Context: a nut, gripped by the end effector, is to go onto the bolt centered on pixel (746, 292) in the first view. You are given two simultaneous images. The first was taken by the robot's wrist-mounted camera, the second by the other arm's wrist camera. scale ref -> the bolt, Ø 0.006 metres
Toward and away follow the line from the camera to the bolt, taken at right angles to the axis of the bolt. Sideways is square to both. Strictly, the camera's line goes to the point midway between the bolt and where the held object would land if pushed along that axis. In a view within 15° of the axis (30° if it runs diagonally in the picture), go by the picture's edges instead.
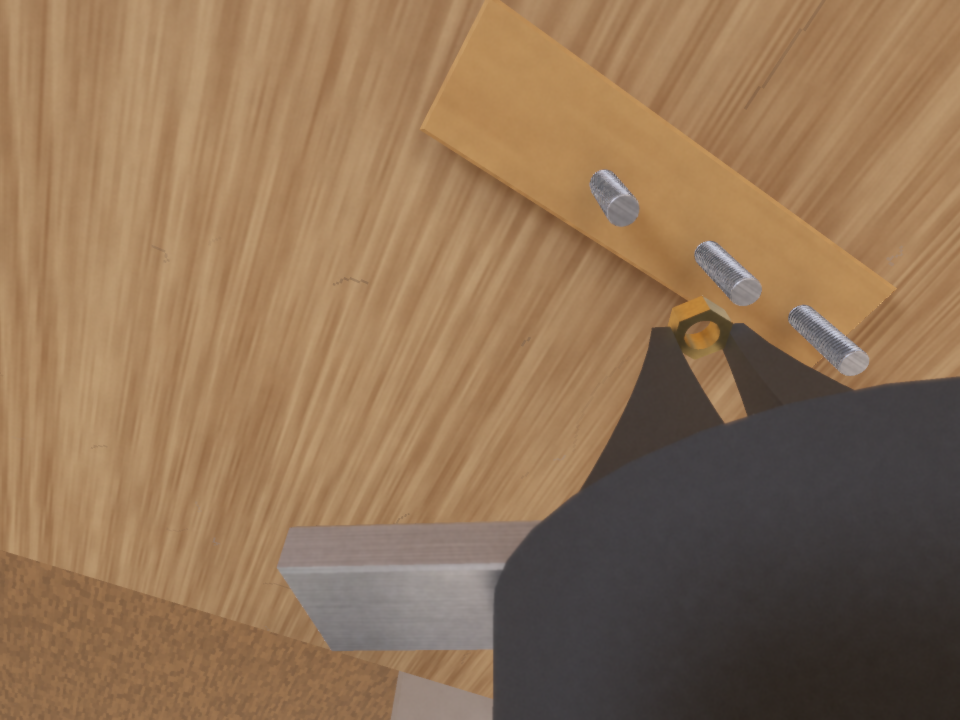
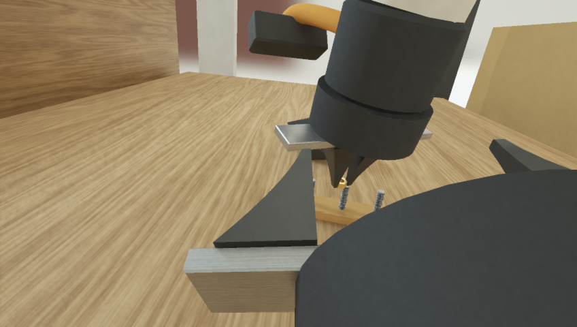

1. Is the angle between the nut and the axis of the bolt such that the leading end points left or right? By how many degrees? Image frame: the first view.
right, 4.2 degrees

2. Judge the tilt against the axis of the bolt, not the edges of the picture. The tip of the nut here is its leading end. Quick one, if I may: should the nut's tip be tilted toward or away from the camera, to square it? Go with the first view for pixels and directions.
Away

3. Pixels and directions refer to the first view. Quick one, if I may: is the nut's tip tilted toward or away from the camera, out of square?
Toward
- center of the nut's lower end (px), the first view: (694, 320)
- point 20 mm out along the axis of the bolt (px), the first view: (795, 341)
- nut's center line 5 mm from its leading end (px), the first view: (702, 335)
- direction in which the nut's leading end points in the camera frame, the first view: [0.03, -0.59, 0.81]
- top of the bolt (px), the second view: (346, 185)
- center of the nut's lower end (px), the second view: (339, 185)
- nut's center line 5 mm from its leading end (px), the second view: (340, 180)
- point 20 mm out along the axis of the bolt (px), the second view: (350, 164)
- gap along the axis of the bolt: 3.3 mm
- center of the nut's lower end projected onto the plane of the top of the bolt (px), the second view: (338, 189)
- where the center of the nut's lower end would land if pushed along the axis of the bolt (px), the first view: (689, 313)

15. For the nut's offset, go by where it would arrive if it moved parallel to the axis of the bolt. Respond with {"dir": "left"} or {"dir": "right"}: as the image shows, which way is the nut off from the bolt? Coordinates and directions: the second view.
{"dir": "left"}

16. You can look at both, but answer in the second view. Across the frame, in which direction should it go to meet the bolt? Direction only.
right

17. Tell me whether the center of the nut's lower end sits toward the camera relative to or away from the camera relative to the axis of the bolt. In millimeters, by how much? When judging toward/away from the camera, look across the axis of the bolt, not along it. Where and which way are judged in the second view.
toward, 9.4 mm

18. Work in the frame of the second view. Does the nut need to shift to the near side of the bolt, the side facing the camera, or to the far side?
far
